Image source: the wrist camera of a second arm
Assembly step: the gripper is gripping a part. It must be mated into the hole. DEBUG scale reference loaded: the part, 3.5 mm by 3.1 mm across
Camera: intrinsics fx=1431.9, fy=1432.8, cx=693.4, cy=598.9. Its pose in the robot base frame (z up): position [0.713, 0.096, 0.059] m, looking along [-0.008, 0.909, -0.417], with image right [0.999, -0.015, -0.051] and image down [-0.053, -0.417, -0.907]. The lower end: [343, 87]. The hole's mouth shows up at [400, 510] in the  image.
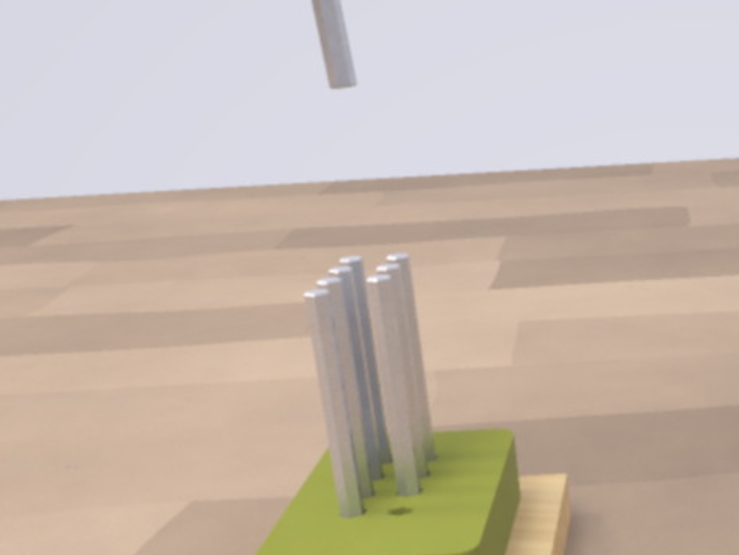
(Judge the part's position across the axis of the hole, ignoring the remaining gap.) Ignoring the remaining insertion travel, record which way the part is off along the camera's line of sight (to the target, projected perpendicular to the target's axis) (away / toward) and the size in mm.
Away, 2.5 mm
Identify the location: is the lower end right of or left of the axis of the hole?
Right
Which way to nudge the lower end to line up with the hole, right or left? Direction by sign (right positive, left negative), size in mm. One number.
-0.6
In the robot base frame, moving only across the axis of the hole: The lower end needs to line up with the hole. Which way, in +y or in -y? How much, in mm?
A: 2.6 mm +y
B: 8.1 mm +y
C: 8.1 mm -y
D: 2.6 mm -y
D
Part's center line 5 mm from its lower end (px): [335, 46]
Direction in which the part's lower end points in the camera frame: [0.12, 0.91, 0.40]
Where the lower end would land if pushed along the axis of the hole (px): [404, 503]
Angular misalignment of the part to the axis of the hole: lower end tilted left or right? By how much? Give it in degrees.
Right, 4°
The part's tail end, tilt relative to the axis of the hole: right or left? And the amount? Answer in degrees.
Left, 4°
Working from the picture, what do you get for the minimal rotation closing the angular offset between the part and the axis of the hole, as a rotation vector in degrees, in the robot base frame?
[1, 4, 0]
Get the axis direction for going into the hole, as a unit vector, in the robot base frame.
[0.00, 0.00, -1.00]
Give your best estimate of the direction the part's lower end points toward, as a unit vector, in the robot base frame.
[0.07, -0.02, -1.00]
